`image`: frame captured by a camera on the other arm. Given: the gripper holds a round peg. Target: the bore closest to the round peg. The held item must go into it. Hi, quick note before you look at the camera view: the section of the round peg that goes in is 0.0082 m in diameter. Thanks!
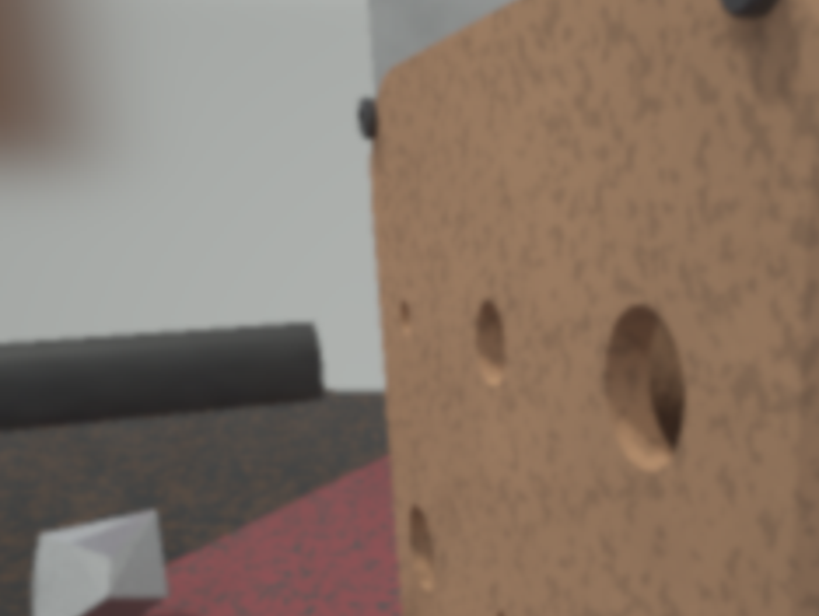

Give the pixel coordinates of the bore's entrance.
(490, 342)
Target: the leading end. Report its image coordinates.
(316, 361)
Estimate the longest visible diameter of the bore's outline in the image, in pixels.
86
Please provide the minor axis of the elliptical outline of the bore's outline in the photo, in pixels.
29
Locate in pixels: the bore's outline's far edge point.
(476, 343)
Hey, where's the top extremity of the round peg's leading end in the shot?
(311, 321)
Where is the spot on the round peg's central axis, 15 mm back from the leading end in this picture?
(160, 374)
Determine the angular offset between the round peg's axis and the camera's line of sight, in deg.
81.4
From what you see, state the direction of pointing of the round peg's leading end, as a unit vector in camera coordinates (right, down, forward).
[0.92, -0.14, 0.38]
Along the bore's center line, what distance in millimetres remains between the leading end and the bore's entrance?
20 mm
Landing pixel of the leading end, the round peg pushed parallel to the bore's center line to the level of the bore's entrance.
(499, 346)
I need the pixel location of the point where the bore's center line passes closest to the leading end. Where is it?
(311, 356)
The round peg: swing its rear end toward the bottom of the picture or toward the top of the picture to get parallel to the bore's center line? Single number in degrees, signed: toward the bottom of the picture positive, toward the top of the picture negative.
-0.3
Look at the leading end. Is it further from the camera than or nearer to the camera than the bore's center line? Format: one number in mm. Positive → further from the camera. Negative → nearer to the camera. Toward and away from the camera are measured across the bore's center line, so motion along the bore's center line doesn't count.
-3
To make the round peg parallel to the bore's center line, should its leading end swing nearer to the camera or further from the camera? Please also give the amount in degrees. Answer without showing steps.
1.4° further
